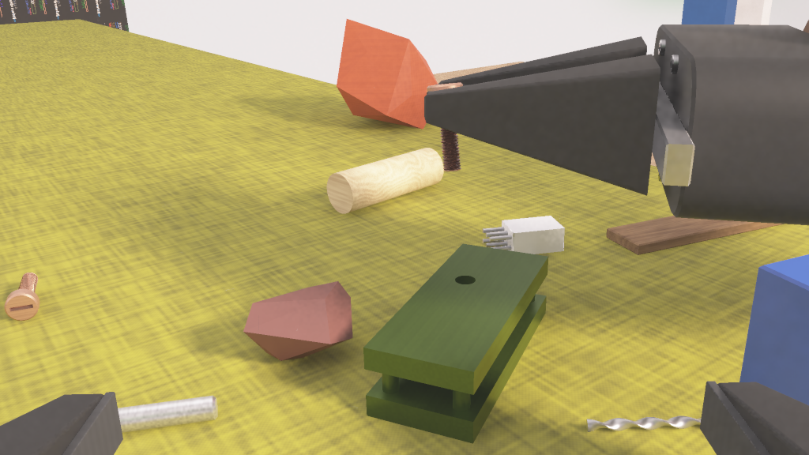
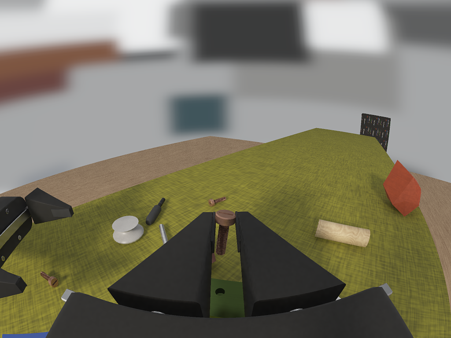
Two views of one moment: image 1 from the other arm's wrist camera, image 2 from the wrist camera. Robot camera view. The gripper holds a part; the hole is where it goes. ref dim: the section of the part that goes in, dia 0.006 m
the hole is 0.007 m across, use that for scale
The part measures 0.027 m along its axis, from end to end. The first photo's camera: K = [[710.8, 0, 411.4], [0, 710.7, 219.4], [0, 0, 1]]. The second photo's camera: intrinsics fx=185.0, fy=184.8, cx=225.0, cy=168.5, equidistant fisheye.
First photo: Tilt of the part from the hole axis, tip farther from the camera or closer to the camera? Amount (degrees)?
9° closer
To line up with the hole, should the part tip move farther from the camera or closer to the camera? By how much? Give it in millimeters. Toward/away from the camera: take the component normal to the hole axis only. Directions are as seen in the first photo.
2.1 mm closer
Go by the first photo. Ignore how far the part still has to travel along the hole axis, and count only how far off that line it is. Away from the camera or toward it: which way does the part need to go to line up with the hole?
toward
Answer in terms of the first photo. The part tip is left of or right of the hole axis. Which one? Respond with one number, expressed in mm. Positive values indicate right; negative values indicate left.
-4.3
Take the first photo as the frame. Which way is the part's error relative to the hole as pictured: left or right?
Left
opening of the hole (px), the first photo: (465, 279)
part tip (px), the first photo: (452, 170)
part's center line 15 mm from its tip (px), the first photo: (448, 123)
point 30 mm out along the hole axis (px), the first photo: (465, 196)
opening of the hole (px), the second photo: (220, 291)
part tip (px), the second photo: (220, 252)
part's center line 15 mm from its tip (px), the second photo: (223, 232)
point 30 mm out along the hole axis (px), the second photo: (218, 266)
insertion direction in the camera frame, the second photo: [0.01, 0.95, 0.33]
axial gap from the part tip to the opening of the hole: 38.2 mm
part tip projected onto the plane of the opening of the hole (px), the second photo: (221, 286)
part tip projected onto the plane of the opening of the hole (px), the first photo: (452, 277)
